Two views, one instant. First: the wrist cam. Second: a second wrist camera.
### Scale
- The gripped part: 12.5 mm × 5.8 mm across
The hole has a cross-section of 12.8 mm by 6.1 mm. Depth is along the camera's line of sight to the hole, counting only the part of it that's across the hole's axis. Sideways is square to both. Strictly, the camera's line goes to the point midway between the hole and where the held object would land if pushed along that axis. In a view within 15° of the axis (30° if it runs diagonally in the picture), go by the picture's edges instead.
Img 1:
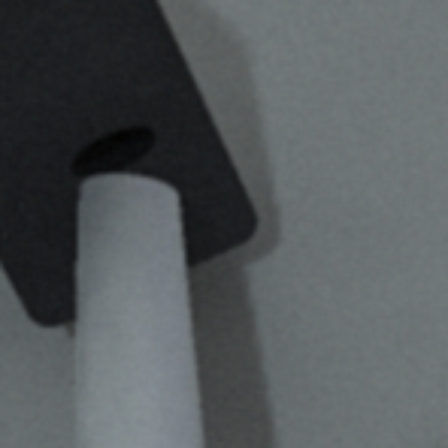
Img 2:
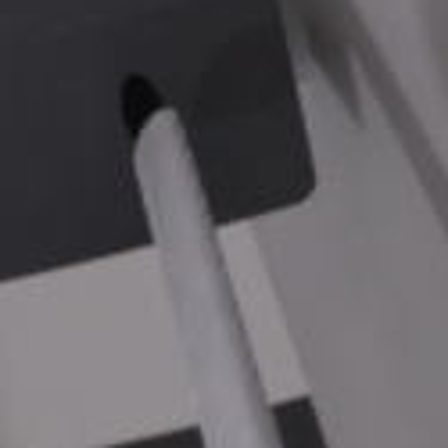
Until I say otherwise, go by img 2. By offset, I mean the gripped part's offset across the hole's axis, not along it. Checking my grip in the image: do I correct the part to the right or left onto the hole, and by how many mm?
Left, 1 mm

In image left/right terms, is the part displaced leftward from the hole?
No

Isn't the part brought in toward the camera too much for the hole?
No

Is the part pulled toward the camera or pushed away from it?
pushed

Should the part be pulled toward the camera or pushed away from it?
pulled

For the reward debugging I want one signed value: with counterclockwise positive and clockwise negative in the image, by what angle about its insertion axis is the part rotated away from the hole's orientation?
-25°

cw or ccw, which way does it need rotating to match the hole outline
ccw

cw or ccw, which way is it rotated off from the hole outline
cw

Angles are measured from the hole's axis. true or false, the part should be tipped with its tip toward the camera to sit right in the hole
false

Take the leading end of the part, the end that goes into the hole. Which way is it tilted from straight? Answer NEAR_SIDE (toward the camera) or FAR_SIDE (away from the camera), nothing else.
NEAR_SIDE

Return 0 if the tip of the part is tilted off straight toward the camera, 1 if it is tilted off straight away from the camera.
0

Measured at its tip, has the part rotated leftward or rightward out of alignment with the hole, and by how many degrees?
Leftward, 2°

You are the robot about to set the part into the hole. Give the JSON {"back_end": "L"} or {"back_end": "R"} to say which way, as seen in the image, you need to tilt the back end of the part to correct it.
{"back_end": "L"}
